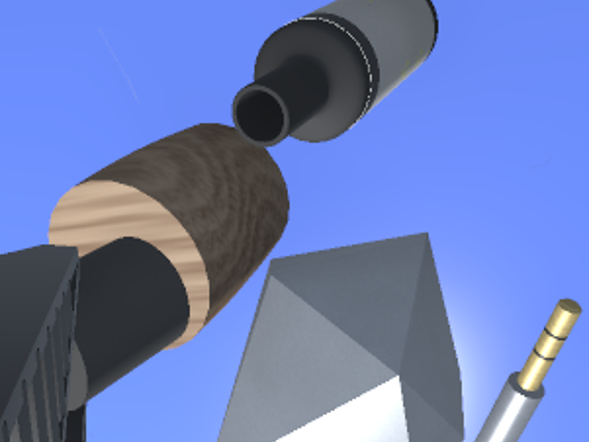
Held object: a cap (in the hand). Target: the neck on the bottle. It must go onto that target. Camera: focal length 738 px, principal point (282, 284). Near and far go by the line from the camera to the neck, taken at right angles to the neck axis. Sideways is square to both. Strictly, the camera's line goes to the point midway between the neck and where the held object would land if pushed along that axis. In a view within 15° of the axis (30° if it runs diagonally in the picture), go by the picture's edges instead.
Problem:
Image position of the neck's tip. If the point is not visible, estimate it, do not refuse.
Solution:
(259, 116)

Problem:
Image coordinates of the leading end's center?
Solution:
(146, 290)

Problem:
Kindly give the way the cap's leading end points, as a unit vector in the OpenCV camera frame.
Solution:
[0.55, -0.40, 0.73]

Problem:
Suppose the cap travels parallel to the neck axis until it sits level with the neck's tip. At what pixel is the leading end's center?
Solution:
(257, 194)

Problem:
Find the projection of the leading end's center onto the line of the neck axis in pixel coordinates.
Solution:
(139, 197)

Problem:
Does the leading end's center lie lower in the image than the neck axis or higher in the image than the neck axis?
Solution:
lower

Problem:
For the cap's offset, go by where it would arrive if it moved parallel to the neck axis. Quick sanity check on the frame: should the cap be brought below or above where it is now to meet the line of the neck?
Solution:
Above

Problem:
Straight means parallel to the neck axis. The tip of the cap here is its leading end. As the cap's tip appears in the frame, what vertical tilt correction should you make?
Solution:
Tip tilted up

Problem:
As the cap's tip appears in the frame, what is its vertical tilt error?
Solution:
Tip tilted down

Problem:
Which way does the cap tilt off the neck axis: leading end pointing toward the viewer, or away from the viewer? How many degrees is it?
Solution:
6° toward

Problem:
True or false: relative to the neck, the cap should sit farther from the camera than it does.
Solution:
False

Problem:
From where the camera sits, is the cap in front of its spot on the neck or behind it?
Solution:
behind
